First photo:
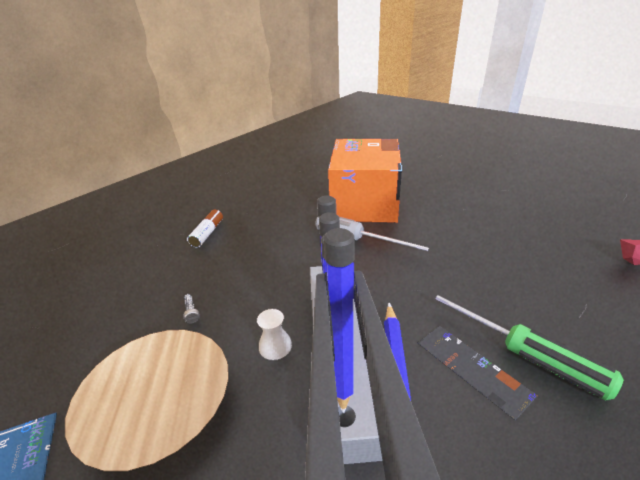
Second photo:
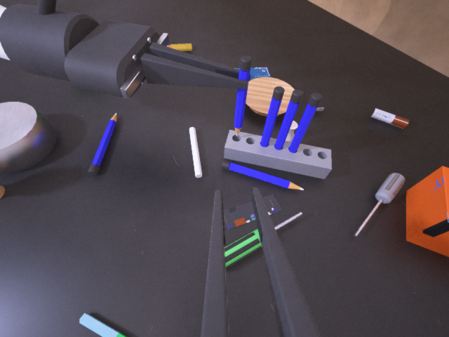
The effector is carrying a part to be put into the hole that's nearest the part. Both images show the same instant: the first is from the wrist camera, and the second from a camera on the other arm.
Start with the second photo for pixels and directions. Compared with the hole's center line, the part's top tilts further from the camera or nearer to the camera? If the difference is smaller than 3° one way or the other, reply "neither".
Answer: neither
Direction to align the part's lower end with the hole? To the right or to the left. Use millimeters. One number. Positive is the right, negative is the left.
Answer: -0.1
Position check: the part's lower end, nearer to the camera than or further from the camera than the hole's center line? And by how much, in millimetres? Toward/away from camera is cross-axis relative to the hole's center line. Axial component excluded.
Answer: further, 0.3 mm
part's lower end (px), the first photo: (343, 411)
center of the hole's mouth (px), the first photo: (344, 416)
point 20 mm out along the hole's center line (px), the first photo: (343, 393)
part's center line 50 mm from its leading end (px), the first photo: (341, 346)
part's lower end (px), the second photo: (236, 135)
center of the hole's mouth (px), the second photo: (236, 138)
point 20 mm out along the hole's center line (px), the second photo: (237, 127)
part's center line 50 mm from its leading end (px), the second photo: (240, 106)
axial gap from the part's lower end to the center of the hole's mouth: 4.0 mm
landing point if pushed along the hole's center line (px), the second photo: (236, 137)
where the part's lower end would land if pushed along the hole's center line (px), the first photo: (343, 415)
